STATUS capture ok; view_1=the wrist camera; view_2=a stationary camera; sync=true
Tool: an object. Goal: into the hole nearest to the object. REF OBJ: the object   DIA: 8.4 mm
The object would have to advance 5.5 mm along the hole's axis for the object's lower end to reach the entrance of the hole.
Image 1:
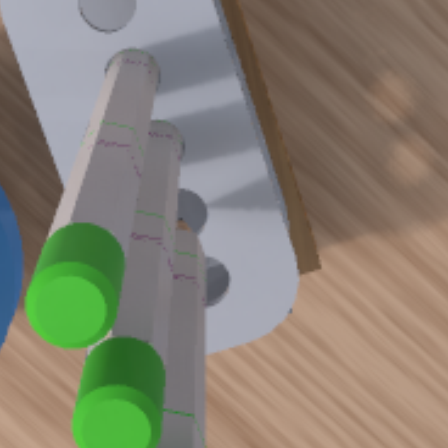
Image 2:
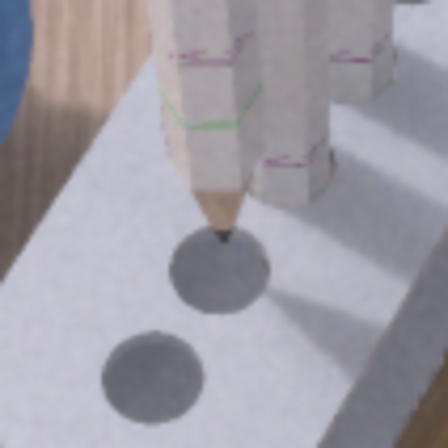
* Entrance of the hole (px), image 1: (180,215)
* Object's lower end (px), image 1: (180,220)
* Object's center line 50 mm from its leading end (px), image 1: (174,333)
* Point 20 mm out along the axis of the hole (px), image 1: (177,252)
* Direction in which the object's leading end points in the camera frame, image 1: [0.04, -0.29, 0.96]
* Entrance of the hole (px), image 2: (220,269)
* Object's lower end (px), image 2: (224,239)
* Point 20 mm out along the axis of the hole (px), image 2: (209,166)
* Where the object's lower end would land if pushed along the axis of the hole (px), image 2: (227,266)
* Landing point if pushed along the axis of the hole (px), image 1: (181,211)
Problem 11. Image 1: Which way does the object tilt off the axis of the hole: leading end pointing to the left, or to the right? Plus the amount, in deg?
0°
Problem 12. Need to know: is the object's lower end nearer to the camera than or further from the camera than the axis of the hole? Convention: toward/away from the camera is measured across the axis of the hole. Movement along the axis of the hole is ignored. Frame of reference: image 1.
Nearer
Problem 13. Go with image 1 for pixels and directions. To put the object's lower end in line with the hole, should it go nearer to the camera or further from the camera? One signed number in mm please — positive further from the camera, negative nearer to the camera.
0.7
